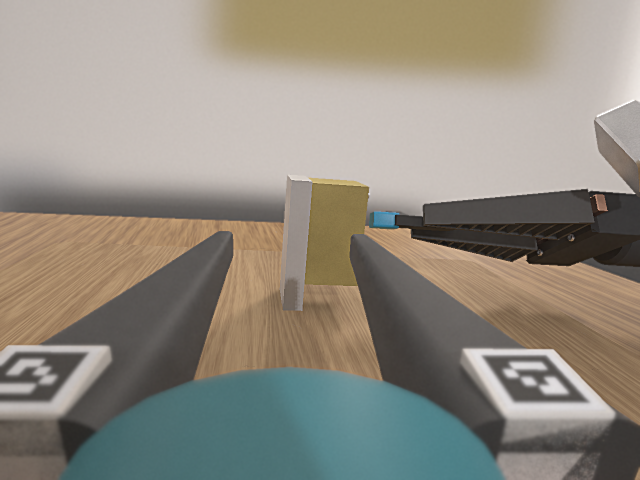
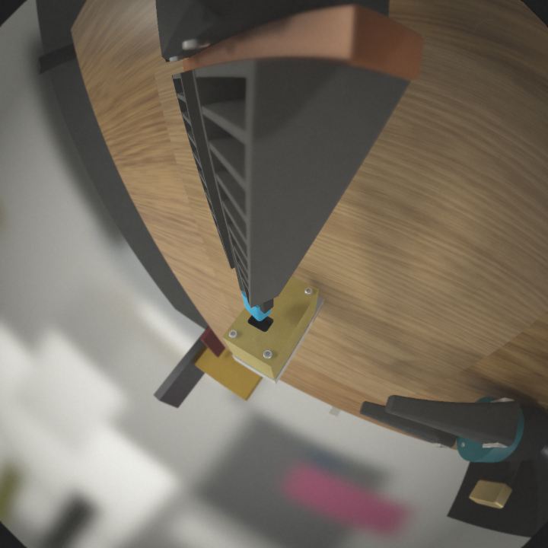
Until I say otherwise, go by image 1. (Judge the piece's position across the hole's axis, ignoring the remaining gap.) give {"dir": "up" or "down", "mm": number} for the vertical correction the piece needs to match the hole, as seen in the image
{"dir": "up", "mm": 1.6}
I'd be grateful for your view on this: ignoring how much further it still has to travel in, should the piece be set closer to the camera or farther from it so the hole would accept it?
closer
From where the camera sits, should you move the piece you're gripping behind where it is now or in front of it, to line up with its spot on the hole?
In front
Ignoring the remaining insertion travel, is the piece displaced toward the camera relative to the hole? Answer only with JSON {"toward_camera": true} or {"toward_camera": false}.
{"toward_camera": false}
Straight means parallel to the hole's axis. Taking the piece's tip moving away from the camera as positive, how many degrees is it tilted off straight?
3.4°
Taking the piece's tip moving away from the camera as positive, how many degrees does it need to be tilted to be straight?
-3.4°
